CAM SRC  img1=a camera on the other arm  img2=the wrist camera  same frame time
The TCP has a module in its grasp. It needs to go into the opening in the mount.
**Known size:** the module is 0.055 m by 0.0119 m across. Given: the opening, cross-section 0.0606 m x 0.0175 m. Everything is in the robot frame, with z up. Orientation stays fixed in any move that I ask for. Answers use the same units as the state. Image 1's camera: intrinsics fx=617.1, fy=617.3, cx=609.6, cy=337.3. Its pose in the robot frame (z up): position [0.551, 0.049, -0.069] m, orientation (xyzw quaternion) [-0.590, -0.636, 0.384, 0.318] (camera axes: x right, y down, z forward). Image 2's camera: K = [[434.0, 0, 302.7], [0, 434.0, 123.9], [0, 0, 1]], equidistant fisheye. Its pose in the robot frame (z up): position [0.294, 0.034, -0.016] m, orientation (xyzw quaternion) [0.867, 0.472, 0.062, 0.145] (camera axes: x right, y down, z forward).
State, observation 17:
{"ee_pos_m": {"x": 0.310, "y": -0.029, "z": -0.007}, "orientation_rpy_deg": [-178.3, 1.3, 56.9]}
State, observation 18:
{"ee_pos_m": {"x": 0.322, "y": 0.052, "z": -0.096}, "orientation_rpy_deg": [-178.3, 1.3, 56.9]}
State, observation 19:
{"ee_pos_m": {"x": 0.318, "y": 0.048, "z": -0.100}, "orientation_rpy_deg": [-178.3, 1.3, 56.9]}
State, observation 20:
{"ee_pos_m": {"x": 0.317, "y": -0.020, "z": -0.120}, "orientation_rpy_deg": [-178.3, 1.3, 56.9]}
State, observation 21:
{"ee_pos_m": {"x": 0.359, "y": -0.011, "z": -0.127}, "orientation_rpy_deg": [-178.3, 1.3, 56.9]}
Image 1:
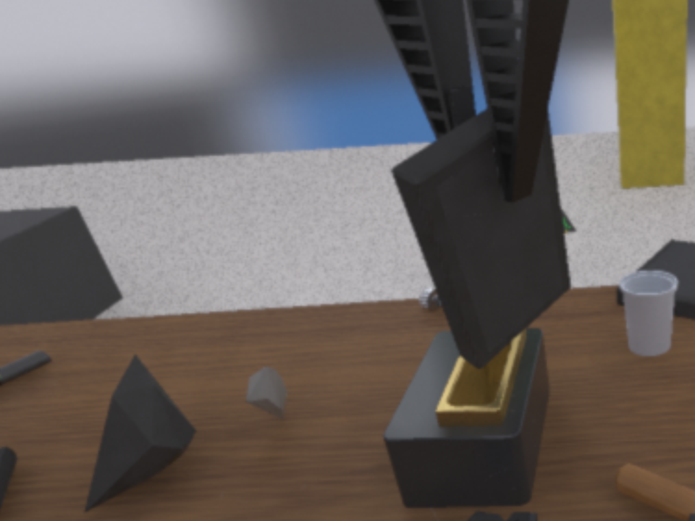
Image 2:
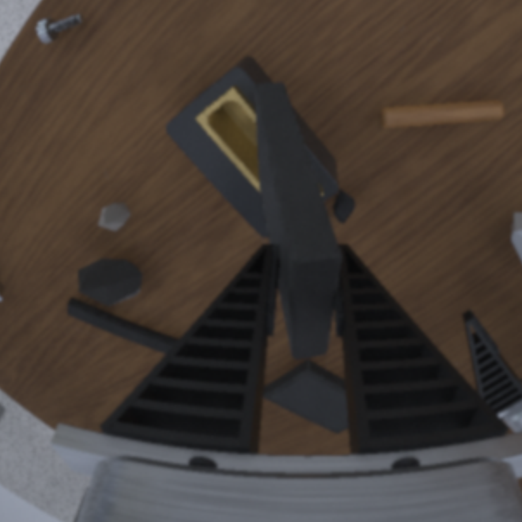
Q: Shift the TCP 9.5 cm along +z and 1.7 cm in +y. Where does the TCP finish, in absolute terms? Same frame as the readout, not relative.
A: {"x": 0.359, "y": 0.006, "z": -0.032}
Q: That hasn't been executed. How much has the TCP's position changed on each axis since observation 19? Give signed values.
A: {"x": 0.041, "y": -0.059, "z": -0.027}
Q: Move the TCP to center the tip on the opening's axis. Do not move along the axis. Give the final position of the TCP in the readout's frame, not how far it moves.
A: {"x": 0.368, "y": -0.025, "z": -0.127}
